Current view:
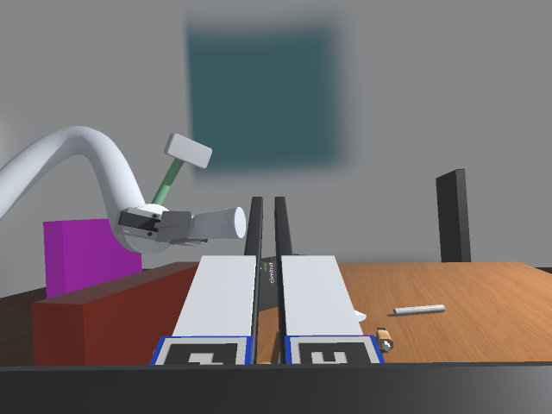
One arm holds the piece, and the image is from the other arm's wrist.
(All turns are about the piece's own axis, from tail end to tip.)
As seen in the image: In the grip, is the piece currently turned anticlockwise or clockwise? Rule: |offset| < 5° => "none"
anticlockwise
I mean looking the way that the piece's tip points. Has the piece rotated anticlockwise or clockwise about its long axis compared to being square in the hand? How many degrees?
clockwise, 16.6°
